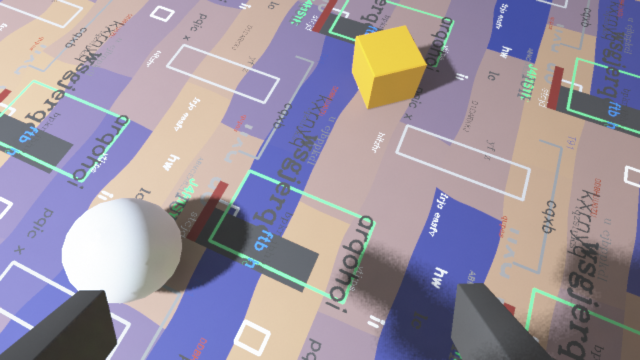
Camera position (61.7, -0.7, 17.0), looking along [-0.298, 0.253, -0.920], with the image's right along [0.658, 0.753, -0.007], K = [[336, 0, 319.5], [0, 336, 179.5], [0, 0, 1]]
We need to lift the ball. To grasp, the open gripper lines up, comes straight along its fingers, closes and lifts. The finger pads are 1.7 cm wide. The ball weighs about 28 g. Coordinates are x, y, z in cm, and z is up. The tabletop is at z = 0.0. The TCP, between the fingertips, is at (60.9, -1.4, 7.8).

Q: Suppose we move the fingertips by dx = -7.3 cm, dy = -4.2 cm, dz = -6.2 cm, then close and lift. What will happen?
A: It's held firmly, and lifts cleanly.

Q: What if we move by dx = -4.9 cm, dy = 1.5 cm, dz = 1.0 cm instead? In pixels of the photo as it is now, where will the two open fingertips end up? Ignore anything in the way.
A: (57, 136) and (365, 131)

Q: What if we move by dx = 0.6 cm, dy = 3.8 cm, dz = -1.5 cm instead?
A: (255, 247) and (528, 243)
